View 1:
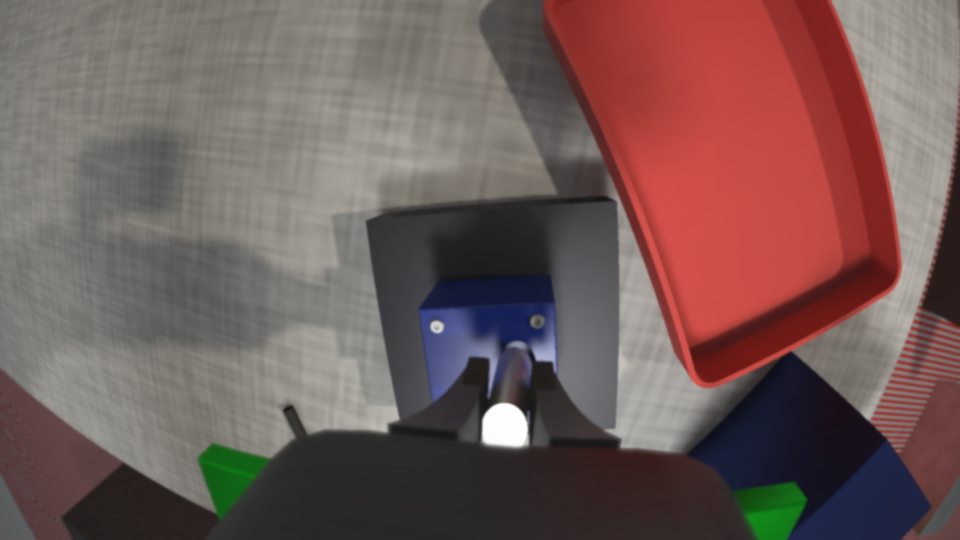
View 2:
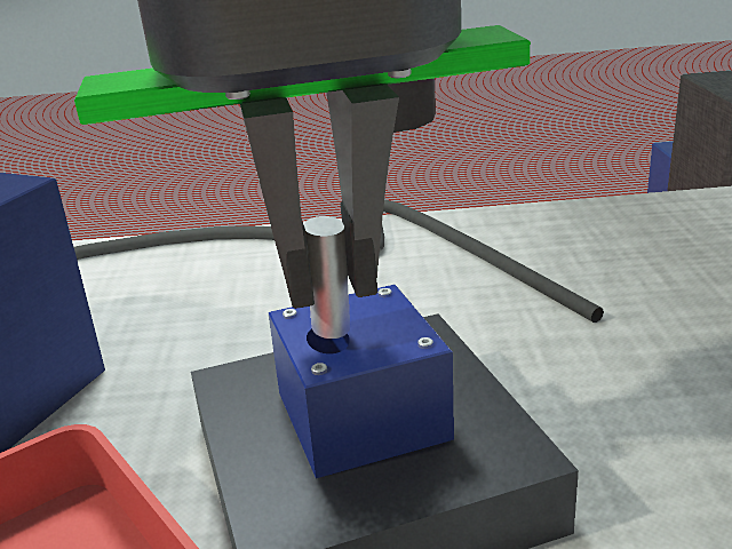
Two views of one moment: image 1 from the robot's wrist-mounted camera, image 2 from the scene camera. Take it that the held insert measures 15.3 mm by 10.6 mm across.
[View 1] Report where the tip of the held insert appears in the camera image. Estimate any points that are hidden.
(514, 369)
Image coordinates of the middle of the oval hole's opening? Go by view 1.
(517, 365)
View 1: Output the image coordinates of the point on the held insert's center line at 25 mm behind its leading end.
(505, 419)
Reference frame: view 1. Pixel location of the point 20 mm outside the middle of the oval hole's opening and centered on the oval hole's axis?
(515, 399)
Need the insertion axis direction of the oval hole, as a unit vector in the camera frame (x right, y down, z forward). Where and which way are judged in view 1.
[0.11, -0.25, 0.96]
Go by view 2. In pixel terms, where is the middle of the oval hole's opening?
(327, 338)
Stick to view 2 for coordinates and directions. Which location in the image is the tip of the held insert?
(330, 325)
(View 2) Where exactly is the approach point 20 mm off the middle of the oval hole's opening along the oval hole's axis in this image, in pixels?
(321, 274)
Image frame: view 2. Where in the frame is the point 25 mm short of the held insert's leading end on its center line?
(325, 241)
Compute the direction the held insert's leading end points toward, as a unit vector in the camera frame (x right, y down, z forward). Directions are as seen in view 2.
[0.04, 0.91, 0.40]
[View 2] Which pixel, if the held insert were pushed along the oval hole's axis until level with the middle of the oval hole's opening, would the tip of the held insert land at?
(332, 339)
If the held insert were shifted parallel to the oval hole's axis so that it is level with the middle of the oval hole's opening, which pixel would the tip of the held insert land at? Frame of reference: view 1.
(514, 362)
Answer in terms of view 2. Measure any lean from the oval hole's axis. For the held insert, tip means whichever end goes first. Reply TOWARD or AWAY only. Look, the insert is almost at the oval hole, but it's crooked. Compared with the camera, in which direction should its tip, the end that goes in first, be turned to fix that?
AWAY
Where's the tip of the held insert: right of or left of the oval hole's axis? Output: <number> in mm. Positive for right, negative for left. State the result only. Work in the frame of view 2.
1
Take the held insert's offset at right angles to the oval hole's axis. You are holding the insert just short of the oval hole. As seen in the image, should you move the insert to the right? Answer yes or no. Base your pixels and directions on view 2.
No
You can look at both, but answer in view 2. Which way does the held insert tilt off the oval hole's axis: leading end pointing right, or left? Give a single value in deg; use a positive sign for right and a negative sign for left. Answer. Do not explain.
-1
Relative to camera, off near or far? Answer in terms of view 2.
Near
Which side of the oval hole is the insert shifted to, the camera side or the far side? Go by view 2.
The camera side, 1 mm.
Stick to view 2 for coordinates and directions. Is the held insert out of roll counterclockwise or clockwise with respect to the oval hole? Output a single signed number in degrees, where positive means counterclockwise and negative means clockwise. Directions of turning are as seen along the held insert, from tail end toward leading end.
-7
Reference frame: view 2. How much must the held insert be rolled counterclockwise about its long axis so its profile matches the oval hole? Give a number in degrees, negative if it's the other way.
7
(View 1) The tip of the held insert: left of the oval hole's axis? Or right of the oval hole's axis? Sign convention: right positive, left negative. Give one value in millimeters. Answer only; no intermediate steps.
-1
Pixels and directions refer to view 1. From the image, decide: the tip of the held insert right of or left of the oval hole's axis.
Left
